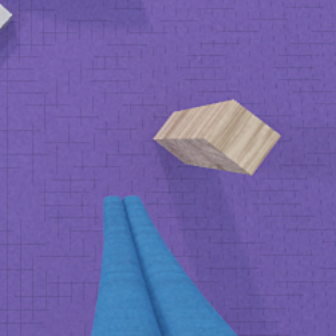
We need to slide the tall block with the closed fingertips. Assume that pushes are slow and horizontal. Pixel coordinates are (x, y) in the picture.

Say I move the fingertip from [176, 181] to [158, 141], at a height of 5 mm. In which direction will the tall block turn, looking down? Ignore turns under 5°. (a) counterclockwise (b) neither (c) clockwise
c
